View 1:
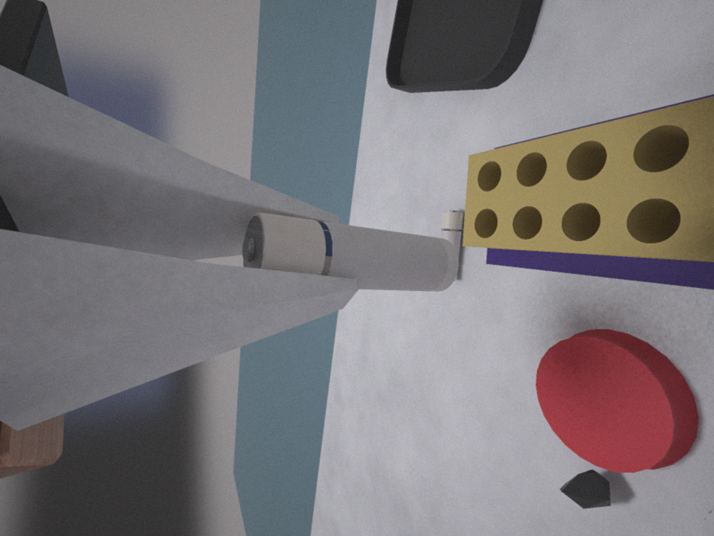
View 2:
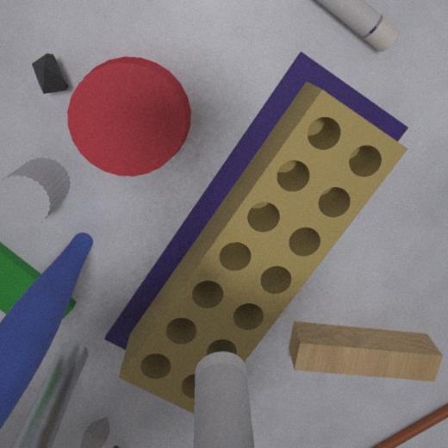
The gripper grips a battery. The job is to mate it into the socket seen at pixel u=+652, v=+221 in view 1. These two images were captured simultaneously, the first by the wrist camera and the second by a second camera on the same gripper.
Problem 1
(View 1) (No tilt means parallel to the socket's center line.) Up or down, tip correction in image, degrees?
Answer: Up 4°

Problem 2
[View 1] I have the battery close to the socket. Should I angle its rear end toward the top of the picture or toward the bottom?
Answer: Bottom

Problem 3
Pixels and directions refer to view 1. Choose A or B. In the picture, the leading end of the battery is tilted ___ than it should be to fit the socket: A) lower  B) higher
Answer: A

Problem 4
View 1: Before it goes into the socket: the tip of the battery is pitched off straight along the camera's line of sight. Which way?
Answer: Away from the lens

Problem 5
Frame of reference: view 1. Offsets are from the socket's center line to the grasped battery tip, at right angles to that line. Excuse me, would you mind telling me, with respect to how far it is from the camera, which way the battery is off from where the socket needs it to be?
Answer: Too far from the camera

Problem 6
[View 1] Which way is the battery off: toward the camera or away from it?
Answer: Away from the camera, 8.4 mm.

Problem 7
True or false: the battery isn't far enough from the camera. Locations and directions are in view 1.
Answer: False

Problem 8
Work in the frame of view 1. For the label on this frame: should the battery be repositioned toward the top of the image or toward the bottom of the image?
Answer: Top

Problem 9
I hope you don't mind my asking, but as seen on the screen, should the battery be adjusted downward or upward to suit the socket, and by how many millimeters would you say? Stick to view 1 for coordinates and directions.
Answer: Upward, 17.0 mm

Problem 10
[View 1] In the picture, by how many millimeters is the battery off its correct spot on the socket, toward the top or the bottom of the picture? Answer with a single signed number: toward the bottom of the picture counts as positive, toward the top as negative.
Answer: +17.0 mm
